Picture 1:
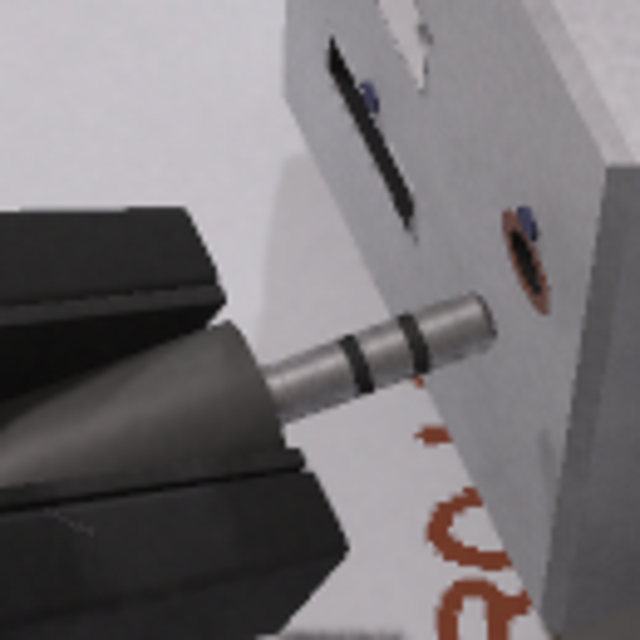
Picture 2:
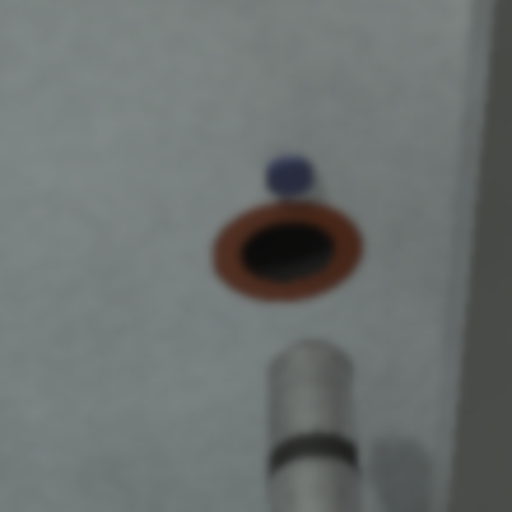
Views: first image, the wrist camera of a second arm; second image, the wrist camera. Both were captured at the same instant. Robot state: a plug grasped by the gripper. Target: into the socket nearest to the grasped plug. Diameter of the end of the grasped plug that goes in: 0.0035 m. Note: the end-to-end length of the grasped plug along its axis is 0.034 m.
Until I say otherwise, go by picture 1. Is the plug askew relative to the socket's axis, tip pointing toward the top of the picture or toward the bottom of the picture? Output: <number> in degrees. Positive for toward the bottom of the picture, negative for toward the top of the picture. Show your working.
Tip at [487, 317]
20 mm back along its center line: [156, 438]
If it were straight, that would be at [158, 443]
The difference has a component of 5.0 px toward the top of the picture
At about 18.08 px/mm, that's 5.0 / 18.08 = 0.3 mm
Its tail end leans asin(0.3 / 20) = 1° that way, so its tip points toward the bottom of the picture
Answer: 1
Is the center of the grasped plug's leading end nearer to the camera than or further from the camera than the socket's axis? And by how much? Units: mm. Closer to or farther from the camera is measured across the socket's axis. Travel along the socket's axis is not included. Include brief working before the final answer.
Picture 1: tip at [487, 317], socket at [526, 262]
Picture 2: tip at [310, 358], socket at [287, 251]
Let g be the gap along the axis, d the offset away from picture 1's camera, and s the offset downward in picture 1
s ≈ 2.1 mm
In picture 1 it looks 3.1 mm out along the axis: 0.97 g + 0.23 d = 3.1
In picture 2 it looks 0.7 mm across the axis (right is positive): -0.44 d + 0.9 s = 0.7
Solving: g = 2.6 mm, d = 2.7 mm
Answer: further, 2.7 mm
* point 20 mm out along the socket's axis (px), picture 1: [195, 388]
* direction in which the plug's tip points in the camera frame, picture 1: [0.92, -0.34, 0.19]
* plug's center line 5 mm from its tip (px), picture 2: [314, 480]
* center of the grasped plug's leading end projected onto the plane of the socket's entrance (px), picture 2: [307, 301]
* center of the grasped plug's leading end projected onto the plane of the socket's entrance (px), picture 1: [529, 301]
